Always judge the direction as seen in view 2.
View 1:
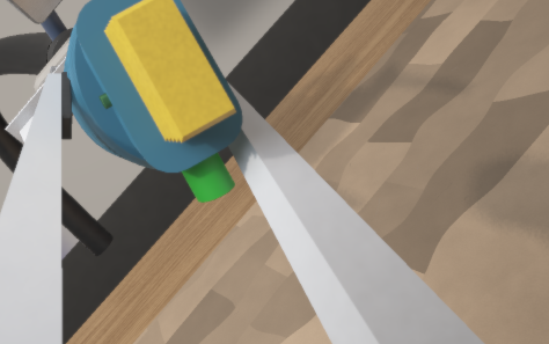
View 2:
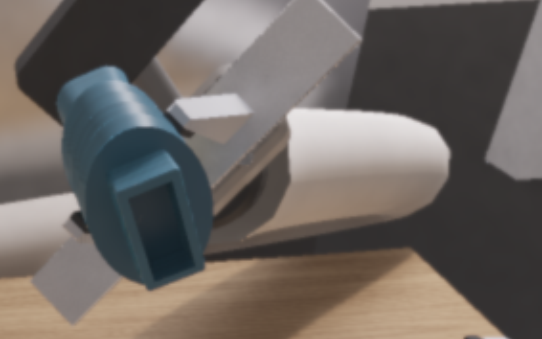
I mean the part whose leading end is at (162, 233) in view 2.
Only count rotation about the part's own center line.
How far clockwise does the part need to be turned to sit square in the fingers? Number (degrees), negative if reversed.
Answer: -29
